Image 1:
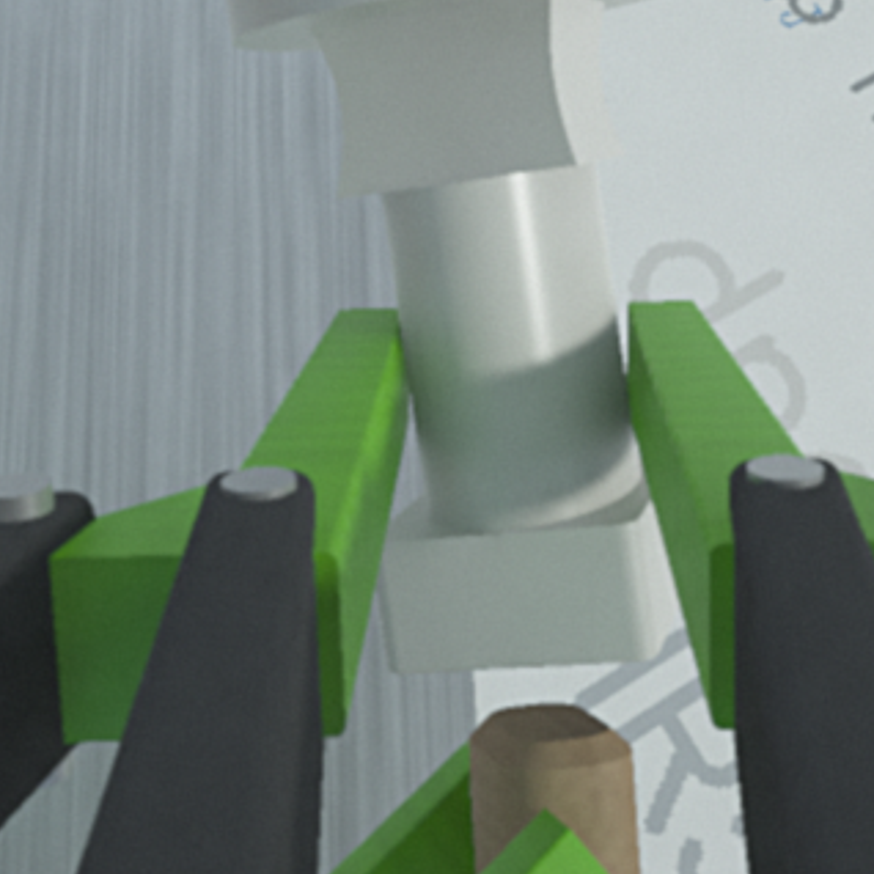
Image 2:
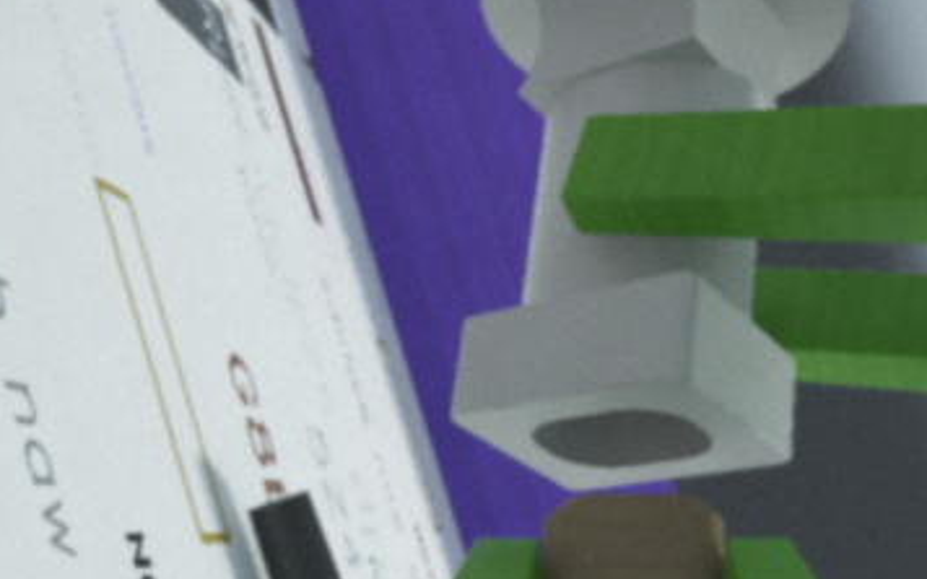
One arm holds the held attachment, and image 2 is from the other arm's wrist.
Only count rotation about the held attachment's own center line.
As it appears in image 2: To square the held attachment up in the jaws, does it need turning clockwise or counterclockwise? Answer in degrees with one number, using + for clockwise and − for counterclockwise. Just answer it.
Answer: 14
